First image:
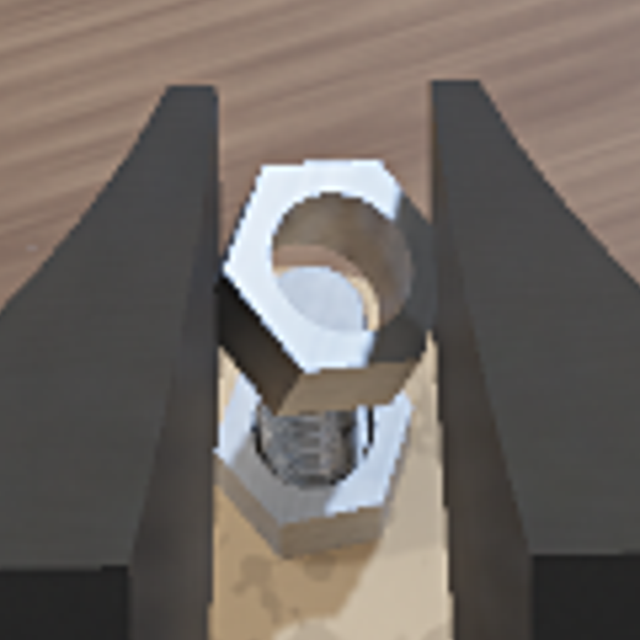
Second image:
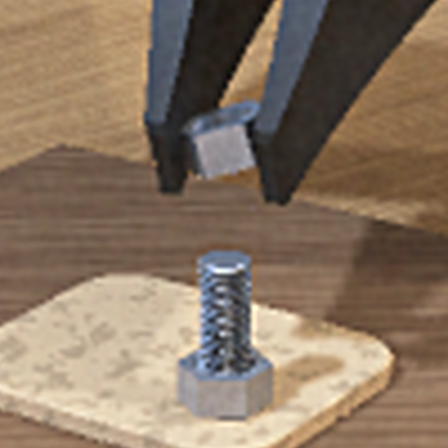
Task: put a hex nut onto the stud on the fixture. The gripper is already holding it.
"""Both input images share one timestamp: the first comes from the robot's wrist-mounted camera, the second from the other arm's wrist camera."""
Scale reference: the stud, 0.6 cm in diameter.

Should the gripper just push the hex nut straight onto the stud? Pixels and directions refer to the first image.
No. Tilt the hex nut's tail end 16.7 deg left, pivoting on its lower end. Move the hex nut 4.6 mm to the far side. Then push it straight on.
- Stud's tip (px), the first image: x=310, y=317
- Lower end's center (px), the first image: x=310, y=311
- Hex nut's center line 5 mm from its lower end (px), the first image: x=341, y=262
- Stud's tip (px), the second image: x=225, y=259
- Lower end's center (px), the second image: x=234, y=161
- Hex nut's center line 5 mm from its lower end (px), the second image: x=222, y=119
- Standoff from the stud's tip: 10.0 mm
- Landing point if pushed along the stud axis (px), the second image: x=234, y=244
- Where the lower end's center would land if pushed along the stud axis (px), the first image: x=313, y=406

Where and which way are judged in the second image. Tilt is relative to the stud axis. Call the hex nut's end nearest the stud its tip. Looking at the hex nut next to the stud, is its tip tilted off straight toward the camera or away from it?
Its tip is tilted off toward the camera.

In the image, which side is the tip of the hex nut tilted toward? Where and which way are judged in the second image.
Right

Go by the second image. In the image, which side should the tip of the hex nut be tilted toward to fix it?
Left
